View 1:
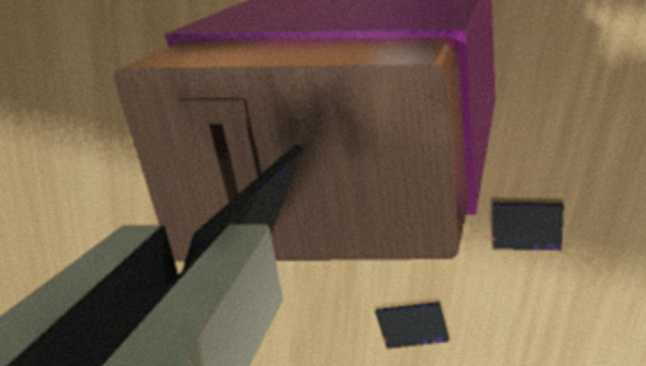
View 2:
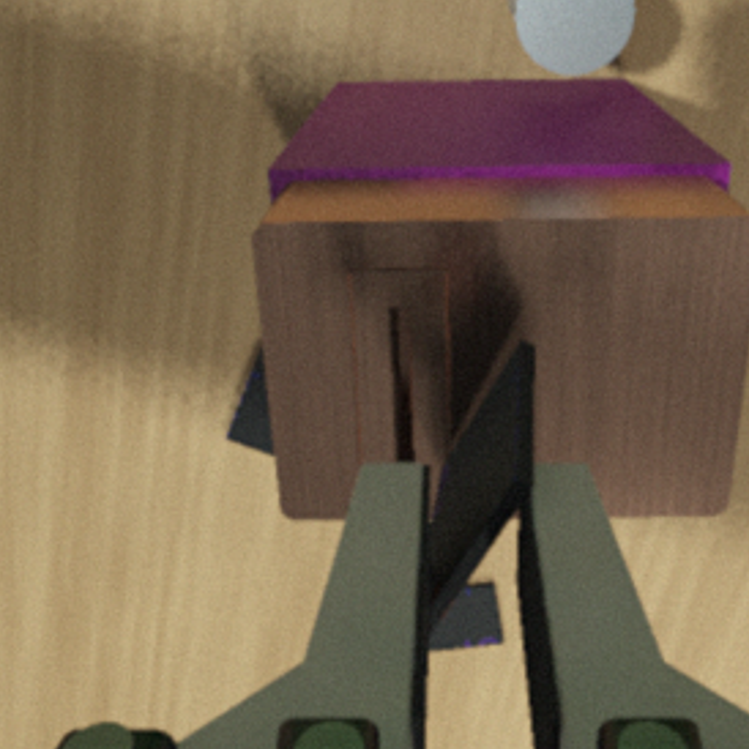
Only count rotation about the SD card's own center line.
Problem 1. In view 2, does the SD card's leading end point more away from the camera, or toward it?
Away
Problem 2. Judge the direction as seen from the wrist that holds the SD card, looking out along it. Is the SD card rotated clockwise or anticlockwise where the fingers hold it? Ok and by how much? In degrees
Clockwise, 27 degrees
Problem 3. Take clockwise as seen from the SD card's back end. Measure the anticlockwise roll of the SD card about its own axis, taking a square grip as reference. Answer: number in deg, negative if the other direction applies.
-27
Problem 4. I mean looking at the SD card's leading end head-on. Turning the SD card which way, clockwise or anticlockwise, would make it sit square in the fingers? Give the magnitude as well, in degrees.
Clockwise, 27 degrees
